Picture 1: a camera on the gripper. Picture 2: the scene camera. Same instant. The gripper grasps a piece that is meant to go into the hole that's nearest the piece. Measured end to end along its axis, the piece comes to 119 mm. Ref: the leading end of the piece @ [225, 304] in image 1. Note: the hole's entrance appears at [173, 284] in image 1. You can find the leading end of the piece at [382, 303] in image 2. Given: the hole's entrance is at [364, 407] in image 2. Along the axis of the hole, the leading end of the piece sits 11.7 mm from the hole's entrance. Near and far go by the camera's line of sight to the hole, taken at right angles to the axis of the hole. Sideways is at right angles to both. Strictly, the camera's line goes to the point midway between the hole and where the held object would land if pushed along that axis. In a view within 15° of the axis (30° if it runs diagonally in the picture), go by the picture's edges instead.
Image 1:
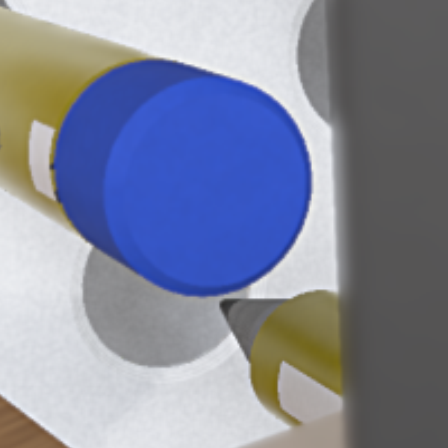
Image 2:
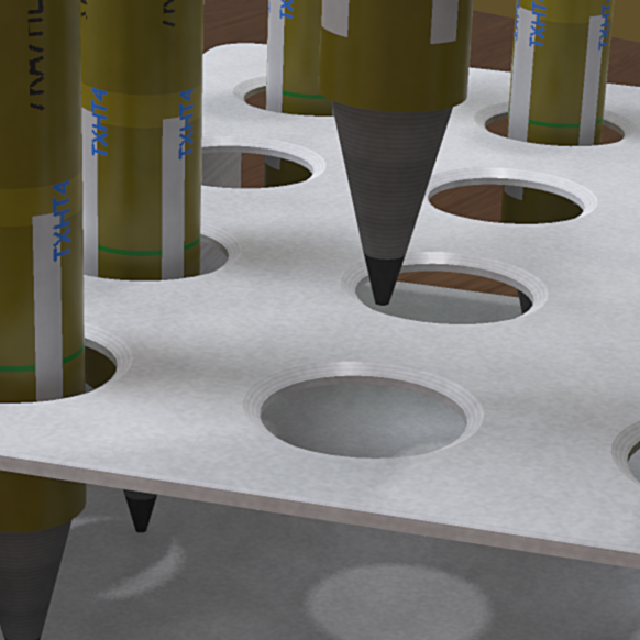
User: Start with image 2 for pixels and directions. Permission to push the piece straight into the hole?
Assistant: Yes. It's lined up and straight, so guide it straight in.

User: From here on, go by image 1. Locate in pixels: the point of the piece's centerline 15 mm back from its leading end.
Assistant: [280, 338]

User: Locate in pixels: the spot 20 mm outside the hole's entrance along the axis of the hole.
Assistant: [240, 326]

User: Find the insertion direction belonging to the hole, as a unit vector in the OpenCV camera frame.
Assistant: [-0.57, -0.29, 0.77]

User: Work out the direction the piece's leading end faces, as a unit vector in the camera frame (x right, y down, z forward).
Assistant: [-0.57, -0.29, 0.77]

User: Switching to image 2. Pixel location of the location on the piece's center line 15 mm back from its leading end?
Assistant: [388, 167]

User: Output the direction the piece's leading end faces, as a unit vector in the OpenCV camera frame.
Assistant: [-0.06, 0.91, 0.40]

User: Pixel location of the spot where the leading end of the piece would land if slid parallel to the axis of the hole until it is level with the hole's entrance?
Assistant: [377, 403]

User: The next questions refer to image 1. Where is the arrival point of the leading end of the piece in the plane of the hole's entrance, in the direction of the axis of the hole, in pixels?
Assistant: [186, 281]

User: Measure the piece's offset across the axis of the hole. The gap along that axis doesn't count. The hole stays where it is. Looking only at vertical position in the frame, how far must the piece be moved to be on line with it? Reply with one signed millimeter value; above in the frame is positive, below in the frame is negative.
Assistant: -1.2 mm
